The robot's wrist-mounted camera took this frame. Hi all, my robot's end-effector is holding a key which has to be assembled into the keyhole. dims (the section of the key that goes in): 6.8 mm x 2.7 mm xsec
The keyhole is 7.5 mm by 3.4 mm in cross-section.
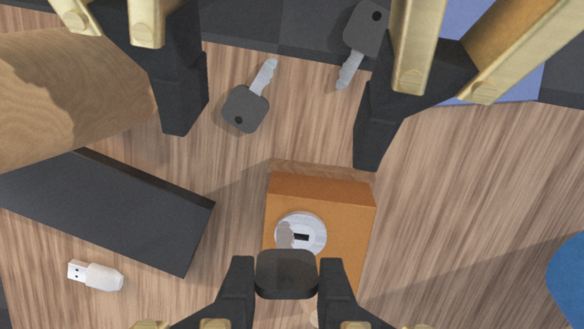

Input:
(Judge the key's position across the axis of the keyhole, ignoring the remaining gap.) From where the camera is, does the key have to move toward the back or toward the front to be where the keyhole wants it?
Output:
back
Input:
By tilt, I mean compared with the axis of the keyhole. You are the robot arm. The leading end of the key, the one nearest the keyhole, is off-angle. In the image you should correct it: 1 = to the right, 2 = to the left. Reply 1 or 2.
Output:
1
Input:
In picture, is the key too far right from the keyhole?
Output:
No
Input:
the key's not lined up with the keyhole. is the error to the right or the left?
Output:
to the left
